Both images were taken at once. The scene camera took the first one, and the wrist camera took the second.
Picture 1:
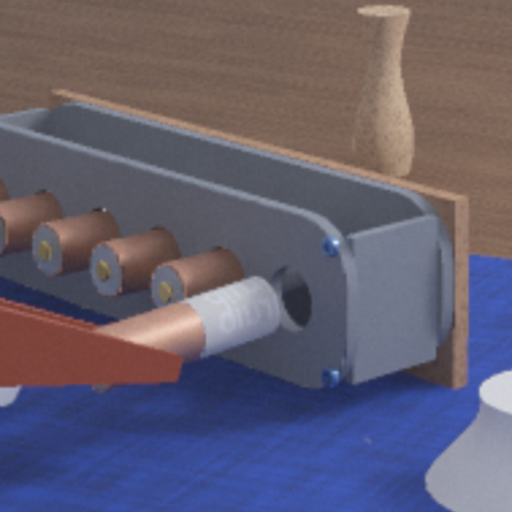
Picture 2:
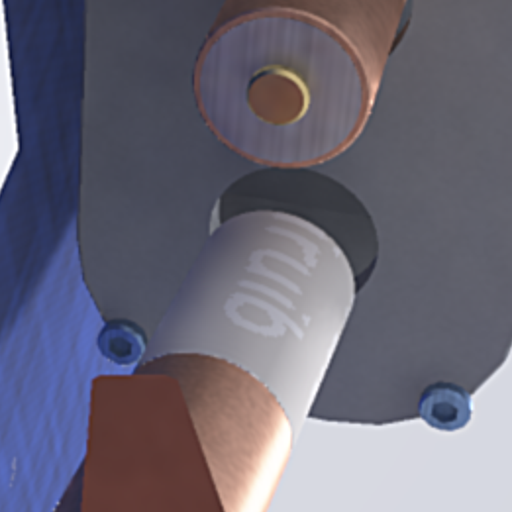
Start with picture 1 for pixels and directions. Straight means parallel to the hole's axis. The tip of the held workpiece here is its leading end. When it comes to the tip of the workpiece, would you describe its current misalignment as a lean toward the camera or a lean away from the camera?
Toward
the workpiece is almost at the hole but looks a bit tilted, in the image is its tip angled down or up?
its tip is angled up.
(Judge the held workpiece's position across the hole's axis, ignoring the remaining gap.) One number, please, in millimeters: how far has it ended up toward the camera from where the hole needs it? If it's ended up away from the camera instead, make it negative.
-0.9 mm
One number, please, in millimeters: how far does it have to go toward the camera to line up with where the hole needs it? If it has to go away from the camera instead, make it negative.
+0.9 mm
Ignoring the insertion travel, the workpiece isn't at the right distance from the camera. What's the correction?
Bring it closer to the camera.
